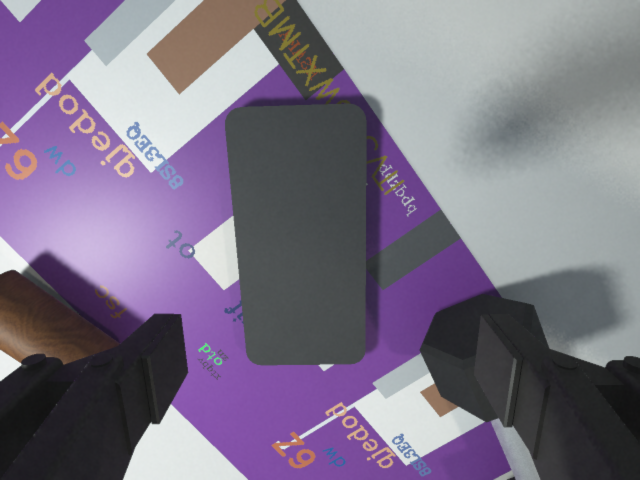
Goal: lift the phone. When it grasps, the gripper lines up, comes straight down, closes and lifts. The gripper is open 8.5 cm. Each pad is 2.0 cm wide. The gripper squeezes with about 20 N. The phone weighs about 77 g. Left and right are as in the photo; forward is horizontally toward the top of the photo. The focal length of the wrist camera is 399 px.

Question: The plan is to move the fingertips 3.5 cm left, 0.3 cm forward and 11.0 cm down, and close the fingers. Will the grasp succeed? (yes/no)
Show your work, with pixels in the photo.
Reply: Open fingertips: [190, 232] and [343, 232]
Their height above the table: 0.6 cm
Way in: a finger hits the phone at [346, 249].
Answer: no

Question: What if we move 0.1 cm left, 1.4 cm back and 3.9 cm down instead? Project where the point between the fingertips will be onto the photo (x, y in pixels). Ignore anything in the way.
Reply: [325, 321]

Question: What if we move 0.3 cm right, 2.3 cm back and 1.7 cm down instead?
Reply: [338, 376]
